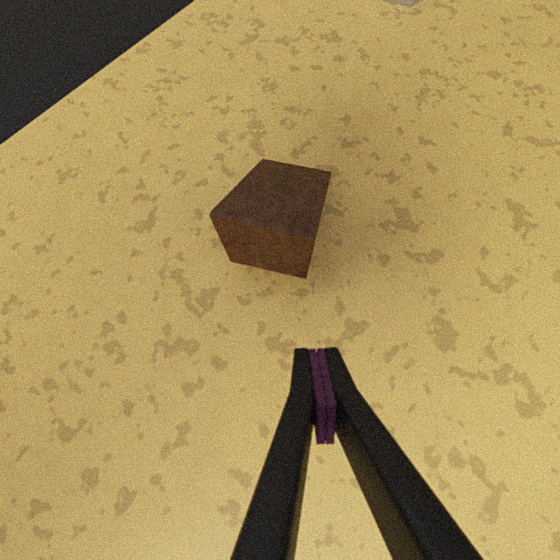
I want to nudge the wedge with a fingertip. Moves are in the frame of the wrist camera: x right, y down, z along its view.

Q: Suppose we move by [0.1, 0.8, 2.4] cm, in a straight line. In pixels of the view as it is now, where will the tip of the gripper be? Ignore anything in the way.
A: [310, 368]

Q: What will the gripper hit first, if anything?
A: Nothing

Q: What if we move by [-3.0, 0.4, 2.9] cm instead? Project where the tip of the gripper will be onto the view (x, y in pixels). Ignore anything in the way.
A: [239, 356]

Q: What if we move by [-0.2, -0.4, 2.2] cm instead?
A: [304, 339]

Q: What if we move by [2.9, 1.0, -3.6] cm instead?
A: [467, 456]
